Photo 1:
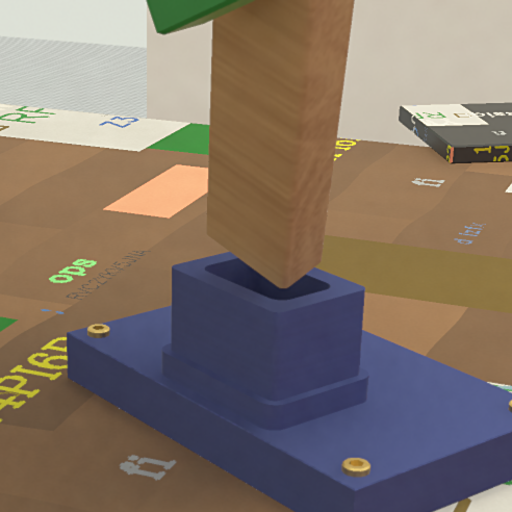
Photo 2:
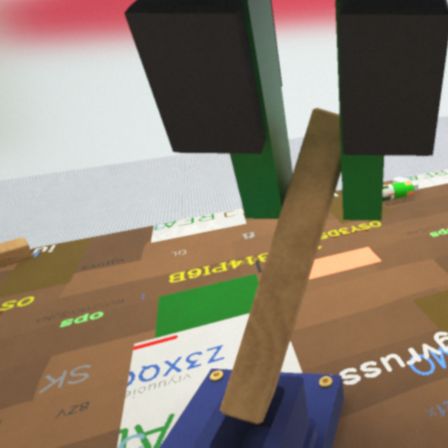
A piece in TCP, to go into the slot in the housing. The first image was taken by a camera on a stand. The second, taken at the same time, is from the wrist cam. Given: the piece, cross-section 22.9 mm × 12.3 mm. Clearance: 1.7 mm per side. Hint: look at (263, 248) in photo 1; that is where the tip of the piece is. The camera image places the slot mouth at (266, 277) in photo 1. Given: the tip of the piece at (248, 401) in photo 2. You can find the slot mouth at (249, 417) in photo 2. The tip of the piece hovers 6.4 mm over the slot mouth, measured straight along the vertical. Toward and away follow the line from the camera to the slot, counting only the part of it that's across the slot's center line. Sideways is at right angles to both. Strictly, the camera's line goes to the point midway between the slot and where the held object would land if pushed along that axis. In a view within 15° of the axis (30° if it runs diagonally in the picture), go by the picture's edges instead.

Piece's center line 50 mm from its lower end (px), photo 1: (277, 56)
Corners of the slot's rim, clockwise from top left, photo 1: (198, 267), (254, 254), (337, 286), (279, 302)
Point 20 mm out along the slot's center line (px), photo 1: (269, 183)
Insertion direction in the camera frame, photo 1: [0.01, 0.91, 0.41]
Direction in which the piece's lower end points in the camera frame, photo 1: [0.03, 0.60, 0.80]
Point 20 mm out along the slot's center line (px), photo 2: (239, 362)
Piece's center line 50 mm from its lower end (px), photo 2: (298, 239)
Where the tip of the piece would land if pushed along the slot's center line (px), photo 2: (252, 418)
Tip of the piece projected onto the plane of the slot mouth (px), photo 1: (261, 277)
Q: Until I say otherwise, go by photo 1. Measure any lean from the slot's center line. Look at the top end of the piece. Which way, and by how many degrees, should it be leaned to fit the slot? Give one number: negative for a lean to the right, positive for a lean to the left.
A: +2°
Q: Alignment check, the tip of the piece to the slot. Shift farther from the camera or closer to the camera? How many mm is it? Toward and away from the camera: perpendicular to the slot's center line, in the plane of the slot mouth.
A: Farther, 0.3 mm
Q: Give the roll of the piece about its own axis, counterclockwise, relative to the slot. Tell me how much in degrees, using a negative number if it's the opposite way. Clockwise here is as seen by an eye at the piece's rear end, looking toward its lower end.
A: +7
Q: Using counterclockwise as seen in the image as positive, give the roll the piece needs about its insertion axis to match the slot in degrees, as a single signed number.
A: -7
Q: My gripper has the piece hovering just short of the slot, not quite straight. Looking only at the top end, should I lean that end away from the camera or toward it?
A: Away from the camera.
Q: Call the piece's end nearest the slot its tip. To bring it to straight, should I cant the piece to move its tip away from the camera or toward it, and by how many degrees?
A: Tip toward the camera, 29°
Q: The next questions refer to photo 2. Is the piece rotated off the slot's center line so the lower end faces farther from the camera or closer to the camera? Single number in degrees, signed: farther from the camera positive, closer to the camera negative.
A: -12
